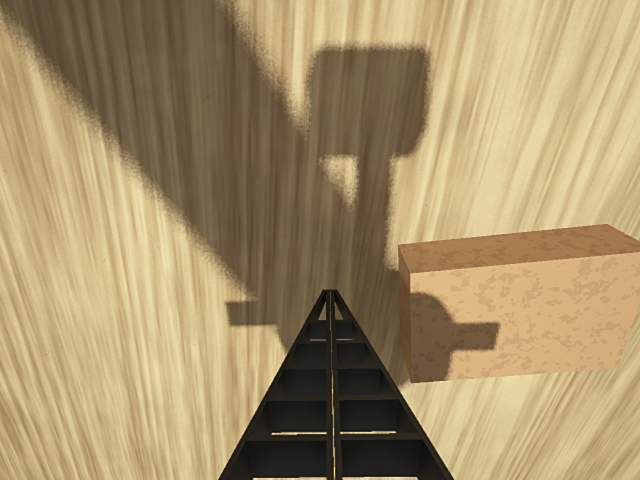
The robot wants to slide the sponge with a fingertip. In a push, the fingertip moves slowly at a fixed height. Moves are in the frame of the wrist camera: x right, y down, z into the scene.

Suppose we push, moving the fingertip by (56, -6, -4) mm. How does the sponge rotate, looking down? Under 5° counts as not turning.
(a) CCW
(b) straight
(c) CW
c
